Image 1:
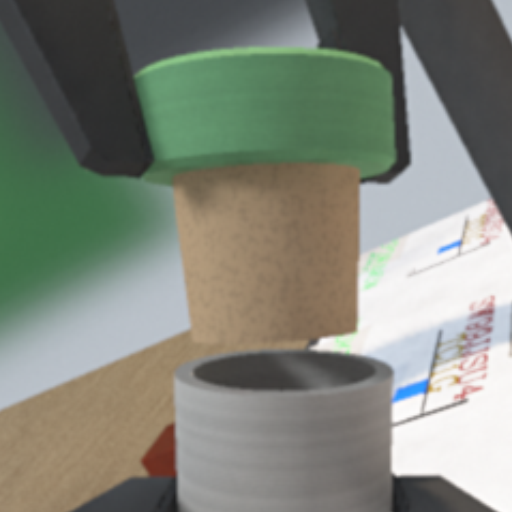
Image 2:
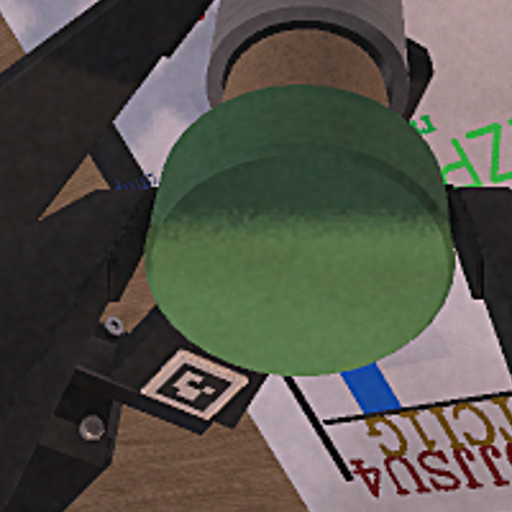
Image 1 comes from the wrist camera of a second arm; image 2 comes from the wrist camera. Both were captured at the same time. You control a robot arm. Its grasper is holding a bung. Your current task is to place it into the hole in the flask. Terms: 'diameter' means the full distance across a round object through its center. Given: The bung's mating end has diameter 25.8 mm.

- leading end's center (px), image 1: (275, 335)
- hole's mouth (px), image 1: (284, 369)
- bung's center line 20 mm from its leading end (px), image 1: (267, 193)
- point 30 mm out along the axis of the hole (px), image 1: (283, 153)
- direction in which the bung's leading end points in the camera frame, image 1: [0.05, 0.99, 0.10]
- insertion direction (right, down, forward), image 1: [0.00, 0.98, 0.18]
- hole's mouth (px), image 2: (307, 89)
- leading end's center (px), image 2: (305, 98)
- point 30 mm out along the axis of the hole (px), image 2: (300, 240)
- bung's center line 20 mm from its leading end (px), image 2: (302, 186)
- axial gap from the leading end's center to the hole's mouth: 4.7 mm
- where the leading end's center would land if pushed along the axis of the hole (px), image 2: (306, 78)
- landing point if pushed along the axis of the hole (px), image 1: (276, 367)
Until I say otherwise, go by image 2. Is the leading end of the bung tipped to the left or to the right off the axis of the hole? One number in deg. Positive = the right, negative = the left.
0
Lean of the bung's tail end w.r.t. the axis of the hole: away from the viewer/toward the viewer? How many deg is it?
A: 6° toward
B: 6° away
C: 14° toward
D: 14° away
A
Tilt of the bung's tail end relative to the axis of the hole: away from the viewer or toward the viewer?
toward
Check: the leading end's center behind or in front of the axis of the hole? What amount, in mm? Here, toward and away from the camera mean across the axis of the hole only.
in front, 2.1 mm
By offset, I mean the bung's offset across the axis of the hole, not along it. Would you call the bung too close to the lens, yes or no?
Yes
